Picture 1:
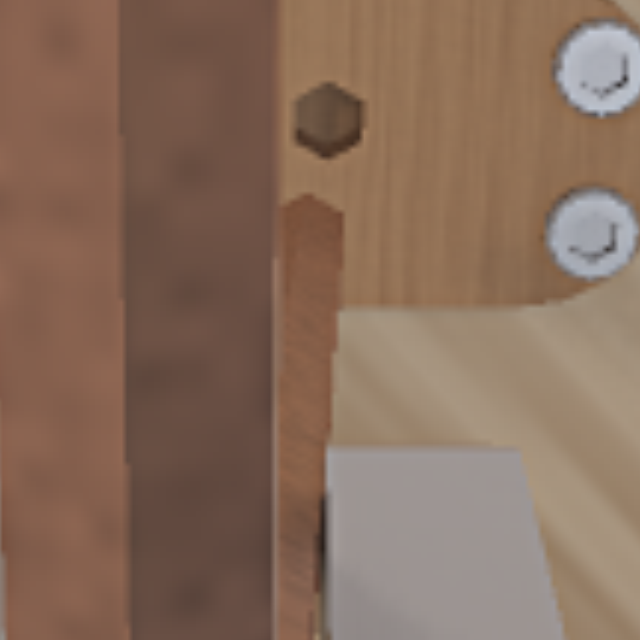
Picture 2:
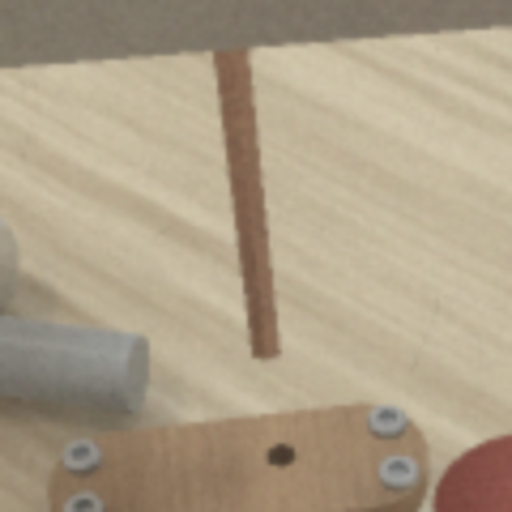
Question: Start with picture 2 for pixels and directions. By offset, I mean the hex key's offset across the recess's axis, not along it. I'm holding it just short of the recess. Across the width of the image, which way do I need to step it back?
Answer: To the right.
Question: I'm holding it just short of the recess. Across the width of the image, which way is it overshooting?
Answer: To the left.
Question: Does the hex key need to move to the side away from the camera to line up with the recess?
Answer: Yes
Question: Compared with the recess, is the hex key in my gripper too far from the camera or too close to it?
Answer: It's too close to the camera.
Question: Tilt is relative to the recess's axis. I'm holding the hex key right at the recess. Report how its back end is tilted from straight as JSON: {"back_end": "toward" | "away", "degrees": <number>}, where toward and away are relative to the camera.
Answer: {"back_end": "away", "degrees": 3}
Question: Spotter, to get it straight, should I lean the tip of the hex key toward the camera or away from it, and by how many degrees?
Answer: Away from the camera, 3°
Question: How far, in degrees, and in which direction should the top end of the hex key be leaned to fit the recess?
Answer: 2° to the right
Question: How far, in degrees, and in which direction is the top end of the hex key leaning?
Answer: 2° to the left
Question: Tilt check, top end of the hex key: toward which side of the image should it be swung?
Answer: Right
